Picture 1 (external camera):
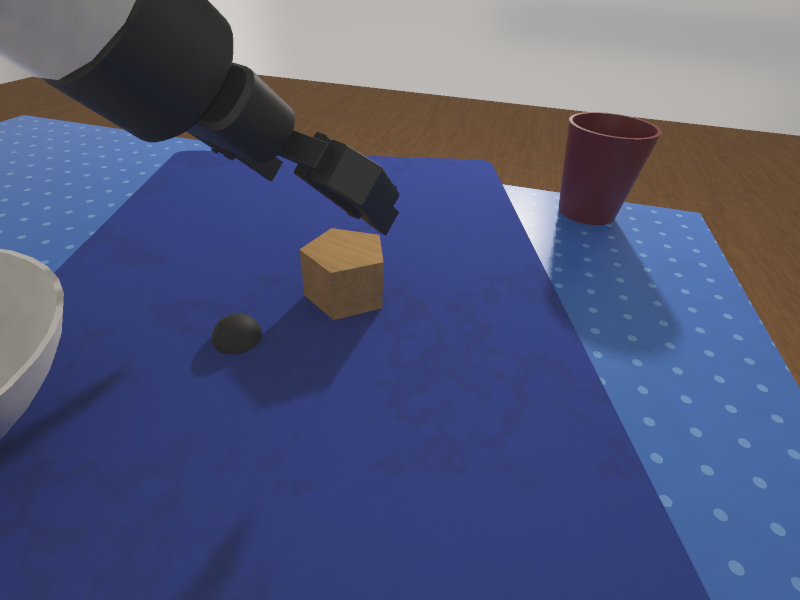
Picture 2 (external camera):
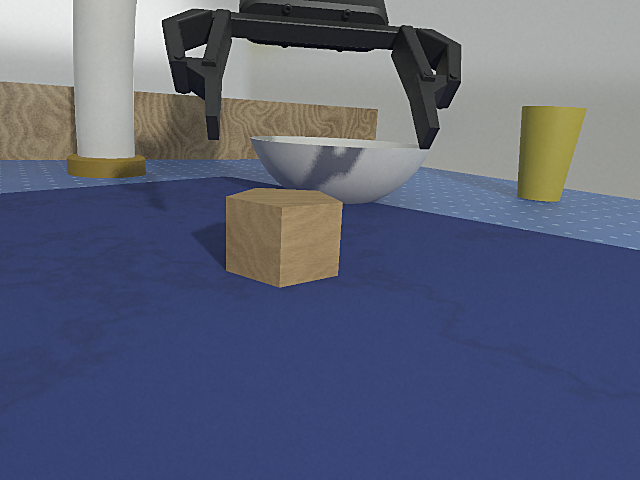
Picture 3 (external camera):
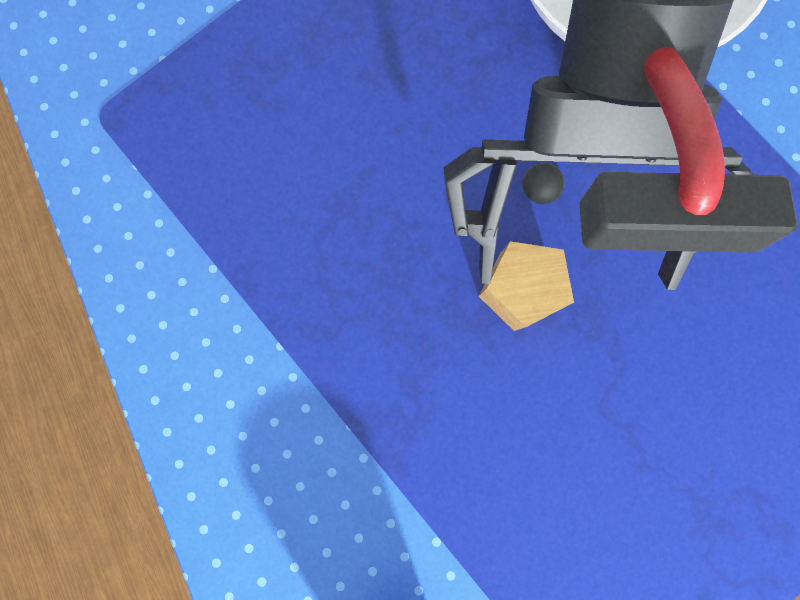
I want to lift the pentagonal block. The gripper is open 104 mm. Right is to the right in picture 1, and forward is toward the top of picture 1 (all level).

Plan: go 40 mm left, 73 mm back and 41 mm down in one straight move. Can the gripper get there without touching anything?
Yes
